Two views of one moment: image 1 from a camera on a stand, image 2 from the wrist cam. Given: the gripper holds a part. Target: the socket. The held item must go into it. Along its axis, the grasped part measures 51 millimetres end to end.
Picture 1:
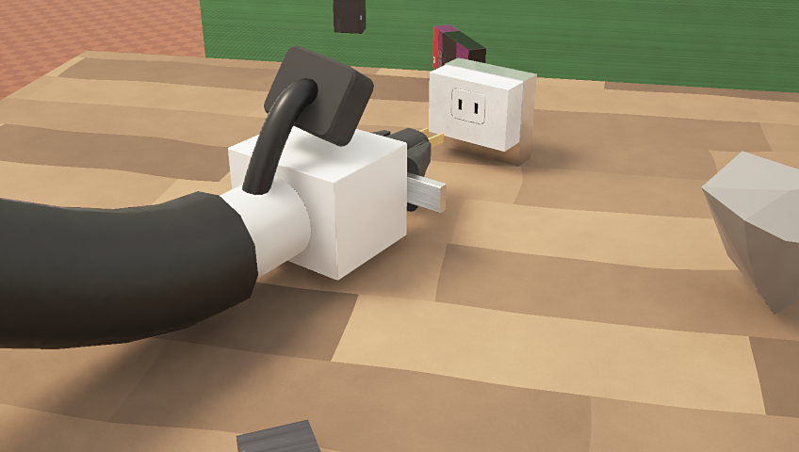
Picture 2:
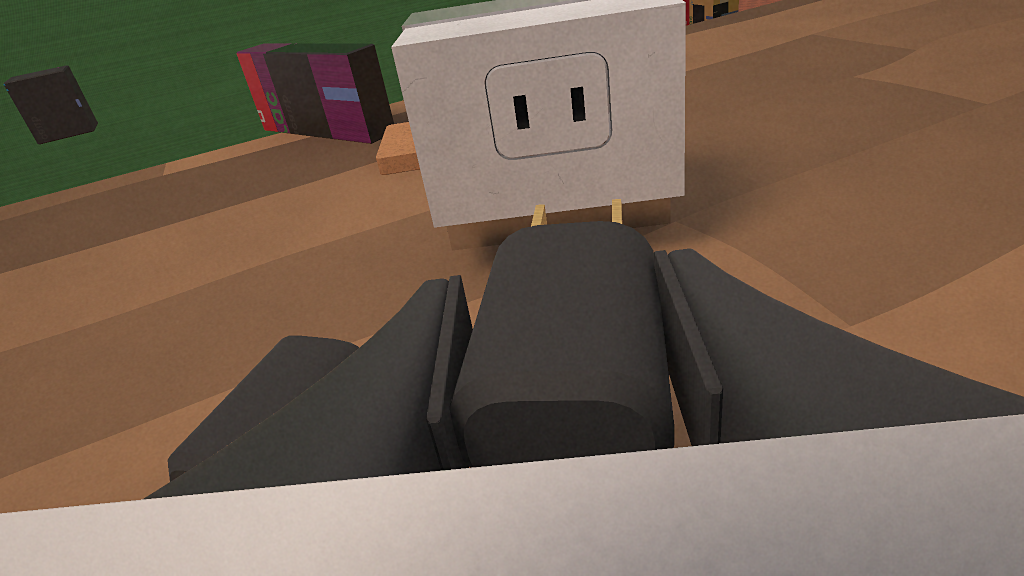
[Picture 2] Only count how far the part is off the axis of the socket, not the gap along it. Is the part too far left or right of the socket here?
right

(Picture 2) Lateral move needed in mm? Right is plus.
-1.9 mm

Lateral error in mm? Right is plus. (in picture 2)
1.9 mm

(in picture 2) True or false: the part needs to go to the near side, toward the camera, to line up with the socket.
True

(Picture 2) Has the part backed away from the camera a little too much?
Yes

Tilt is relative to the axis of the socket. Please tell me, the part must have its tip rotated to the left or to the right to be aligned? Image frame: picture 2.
To the left.
